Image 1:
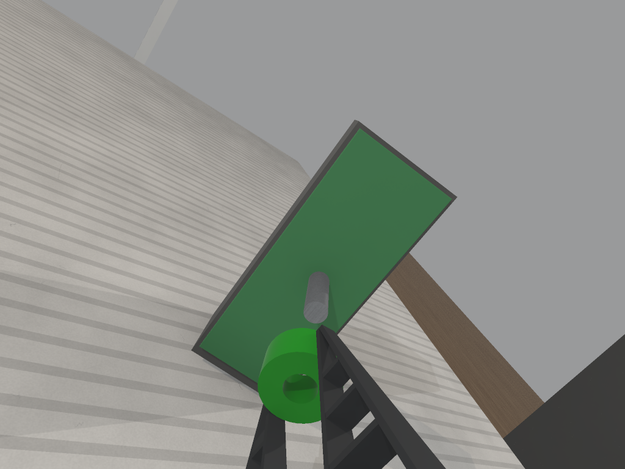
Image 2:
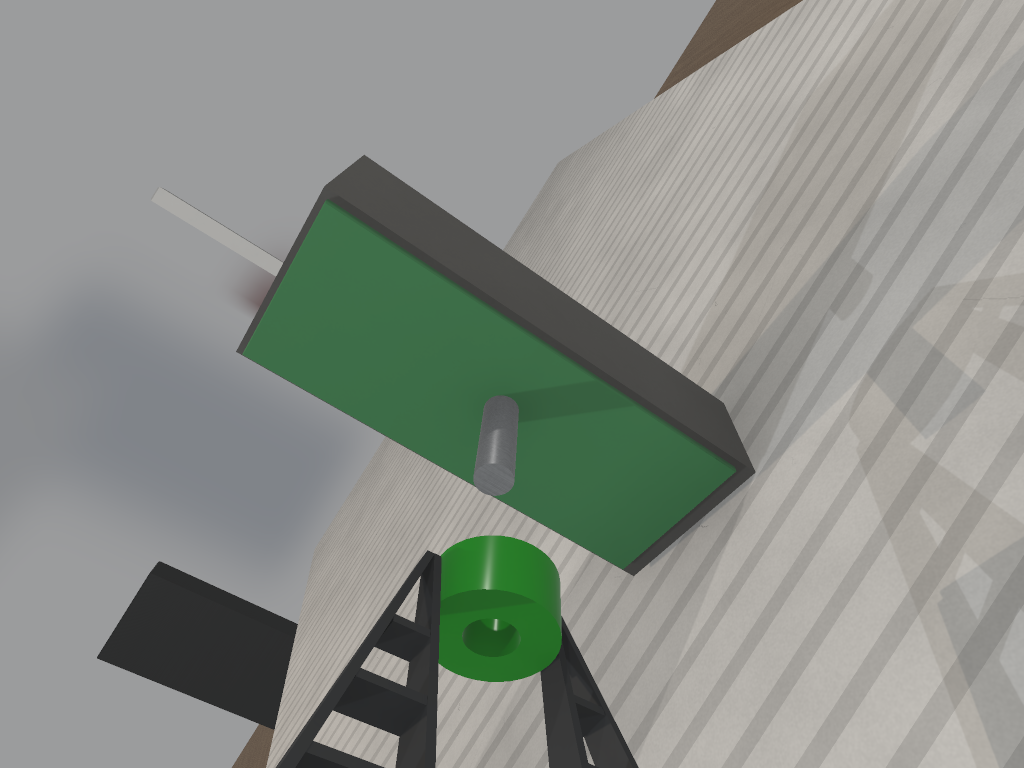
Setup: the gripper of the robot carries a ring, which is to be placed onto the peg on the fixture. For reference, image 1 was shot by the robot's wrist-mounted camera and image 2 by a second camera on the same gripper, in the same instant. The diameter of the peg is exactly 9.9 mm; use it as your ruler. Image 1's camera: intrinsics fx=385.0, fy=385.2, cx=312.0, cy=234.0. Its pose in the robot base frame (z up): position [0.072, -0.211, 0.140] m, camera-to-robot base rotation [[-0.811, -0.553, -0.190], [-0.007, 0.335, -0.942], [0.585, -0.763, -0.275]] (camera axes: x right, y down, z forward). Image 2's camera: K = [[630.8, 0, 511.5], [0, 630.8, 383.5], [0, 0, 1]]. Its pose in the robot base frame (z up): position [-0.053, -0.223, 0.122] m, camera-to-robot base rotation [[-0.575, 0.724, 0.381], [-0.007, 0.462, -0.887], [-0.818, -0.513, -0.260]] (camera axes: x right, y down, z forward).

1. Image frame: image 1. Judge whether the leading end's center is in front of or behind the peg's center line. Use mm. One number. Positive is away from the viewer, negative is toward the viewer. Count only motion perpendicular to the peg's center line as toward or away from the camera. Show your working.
Image 1: leading end at (303, 361), peg at (315, 312)
Image 2: leading end at (496, 581), peg at (493, 479)
Let g be the gap along the axis, d the offset away from image 1's camera, and s the offset to the right in image 1
s ≈ -2.2 mm
In image 1 it looks 16.3 mm out along the axis: 0.48 g + 0.87 d + 0.01 s = 16.3
In image 2 it looks 20.1 mm out along the axis: 0.63 g - 0.01 d - 0.77 s = 20.1
Solving: g = 29.3 mm, d = 2.6 mm
Final answer: 2.6
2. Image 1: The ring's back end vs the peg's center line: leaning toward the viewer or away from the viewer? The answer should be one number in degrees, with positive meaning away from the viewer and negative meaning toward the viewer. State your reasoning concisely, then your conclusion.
If it were straight, the ring would be seen about 36° from end-on
It's seen about 36° from end-on
Its back end leans 36 - 36 = 0°
Final answer: 0
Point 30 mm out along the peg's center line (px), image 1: (311, 357)
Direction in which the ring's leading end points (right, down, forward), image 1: [0.06, -0.30, 0.95]
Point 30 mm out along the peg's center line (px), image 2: (483, 576)
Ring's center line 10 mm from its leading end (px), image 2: (492, 622)
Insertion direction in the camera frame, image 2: [0.04, -0.51, 0.86]
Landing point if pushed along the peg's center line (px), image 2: (503, 488)
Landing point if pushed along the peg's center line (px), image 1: (309, 317)
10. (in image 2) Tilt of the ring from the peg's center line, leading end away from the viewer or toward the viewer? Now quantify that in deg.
0°
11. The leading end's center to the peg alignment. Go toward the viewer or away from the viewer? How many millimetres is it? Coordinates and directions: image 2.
Toward, 2.3 mm
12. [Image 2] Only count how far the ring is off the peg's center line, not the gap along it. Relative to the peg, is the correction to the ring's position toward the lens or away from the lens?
Toward the lens
